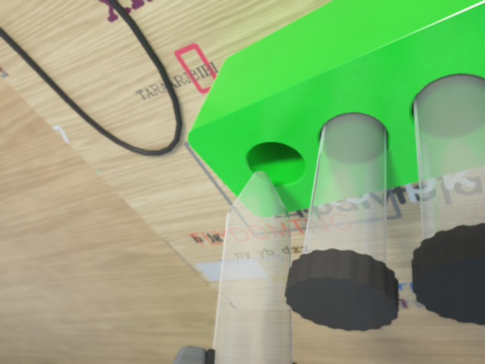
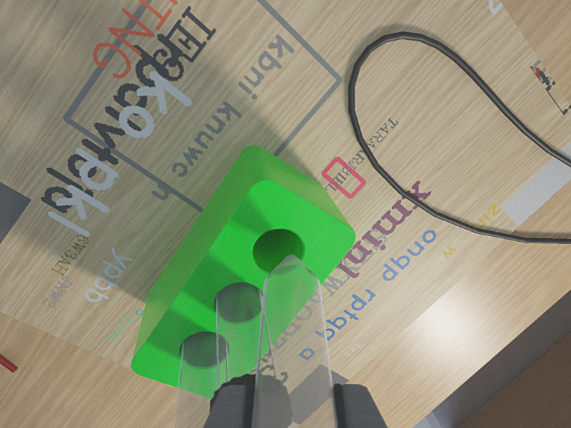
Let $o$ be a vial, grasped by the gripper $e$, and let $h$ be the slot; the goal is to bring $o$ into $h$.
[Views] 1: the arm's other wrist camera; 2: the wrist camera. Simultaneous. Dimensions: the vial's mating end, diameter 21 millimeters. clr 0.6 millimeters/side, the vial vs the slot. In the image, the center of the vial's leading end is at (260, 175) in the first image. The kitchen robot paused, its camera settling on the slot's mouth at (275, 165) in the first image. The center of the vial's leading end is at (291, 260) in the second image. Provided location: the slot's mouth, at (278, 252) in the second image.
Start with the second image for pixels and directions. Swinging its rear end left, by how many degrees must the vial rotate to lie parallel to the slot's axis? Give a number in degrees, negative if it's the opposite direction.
-10
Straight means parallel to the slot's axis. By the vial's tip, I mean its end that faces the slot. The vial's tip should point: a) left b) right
a
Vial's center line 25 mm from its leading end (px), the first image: (257, 234)
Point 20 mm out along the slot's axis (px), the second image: (286, 278)
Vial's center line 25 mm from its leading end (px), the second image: (292, 299)
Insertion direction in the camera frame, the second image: [-0.17, -0.42, 0.89]
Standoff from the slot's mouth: 7.6 mm
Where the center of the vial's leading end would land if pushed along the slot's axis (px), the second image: (288, 250)
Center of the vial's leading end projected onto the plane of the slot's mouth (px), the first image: (264, 161)
